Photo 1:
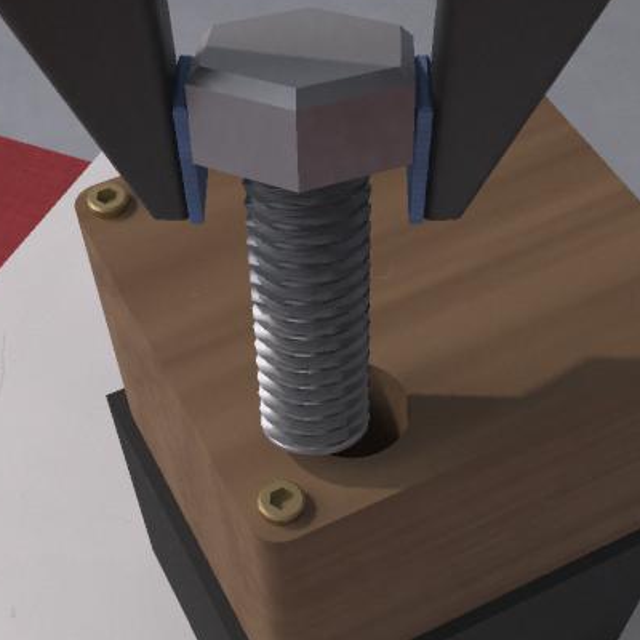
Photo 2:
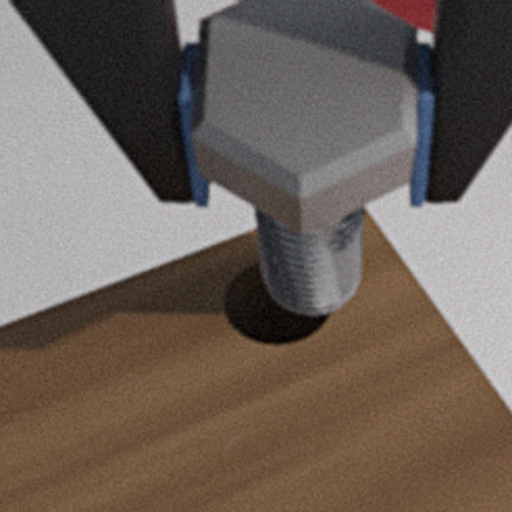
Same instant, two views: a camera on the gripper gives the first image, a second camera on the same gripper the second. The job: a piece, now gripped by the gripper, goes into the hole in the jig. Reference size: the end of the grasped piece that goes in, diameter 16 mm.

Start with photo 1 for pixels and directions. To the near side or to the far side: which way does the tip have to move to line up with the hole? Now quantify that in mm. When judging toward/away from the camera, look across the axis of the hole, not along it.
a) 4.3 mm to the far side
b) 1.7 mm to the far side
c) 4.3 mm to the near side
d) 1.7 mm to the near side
a
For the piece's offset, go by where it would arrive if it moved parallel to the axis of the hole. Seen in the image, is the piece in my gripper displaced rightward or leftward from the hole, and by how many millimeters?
Leftward, 5.3 mm
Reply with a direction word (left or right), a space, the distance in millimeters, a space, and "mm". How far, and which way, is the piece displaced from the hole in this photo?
left 5.3 mm
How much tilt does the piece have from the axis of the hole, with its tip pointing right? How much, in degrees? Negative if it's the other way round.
1
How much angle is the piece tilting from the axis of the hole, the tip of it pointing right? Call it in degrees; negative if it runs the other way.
1
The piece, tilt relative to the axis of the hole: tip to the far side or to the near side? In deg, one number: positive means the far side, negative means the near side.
-18
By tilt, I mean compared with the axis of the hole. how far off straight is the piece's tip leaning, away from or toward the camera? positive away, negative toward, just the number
-18°
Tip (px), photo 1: (315, 423)
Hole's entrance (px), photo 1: (351, 408)
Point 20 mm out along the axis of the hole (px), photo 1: (353, 320)
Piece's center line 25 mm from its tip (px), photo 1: (310, 268)
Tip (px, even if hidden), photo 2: (311, 270)
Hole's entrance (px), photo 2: (278, 301)
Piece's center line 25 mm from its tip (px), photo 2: (309, 194)
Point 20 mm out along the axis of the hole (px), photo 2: (271, 209)
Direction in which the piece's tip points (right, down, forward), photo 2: [-0.01, 0.20, 0.98]
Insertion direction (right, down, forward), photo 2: [0.00, 0.49, 0.87]
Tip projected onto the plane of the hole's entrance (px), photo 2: (311, 280)
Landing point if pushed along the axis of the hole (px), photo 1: (315, 432)
